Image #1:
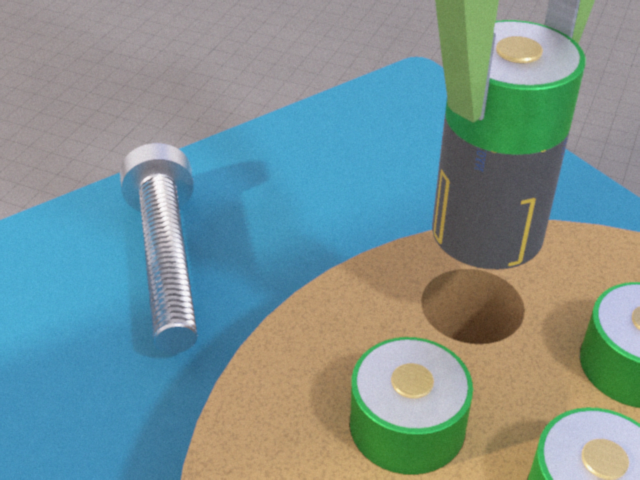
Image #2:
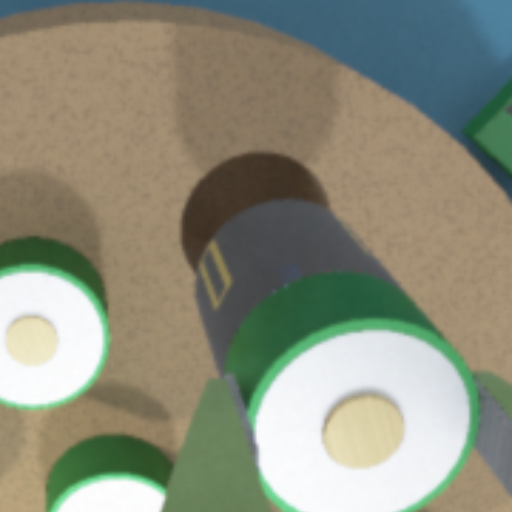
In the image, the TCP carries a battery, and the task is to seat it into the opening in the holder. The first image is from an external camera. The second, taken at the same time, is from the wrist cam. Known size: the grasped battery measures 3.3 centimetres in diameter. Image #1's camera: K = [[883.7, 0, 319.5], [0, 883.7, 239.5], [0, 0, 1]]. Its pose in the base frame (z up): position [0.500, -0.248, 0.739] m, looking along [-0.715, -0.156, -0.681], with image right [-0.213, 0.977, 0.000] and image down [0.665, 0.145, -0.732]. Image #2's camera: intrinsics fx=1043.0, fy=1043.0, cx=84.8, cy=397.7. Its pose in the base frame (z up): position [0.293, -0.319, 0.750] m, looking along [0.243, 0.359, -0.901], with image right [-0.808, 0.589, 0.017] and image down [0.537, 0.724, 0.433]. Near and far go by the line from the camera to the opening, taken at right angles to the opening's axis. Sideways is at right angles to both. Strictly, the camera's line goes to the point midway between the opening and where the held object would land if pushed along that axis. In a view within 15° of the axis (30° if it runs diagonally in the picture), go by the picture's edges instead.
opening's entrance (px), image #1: (472, 305)
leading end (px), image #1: (487, 231)
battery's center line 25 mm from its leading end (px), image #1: (499, 165)
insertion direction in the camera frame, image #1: [0.00, 0.73, 0.68]
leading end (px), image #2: (280, 283)
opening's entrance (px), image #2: (255, 227)
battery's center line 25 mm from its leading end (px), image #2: (307, 332)
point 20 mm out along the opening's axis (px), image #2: (271, 255)
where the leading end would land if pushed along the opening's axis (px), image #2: (252, 233)
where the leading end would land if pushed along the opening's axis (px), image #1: (474, 308)
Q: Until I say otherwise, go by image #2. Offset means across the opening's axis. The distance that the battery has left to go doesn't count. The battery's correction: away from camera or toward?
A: Toward the camera.
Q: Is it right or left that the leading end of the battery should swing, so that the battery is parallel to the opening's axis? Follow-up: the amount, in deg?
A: 0°
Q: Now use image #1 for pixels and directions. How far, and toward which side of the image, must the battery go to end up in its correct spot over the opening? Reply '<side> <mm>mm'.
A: left 0.6mm
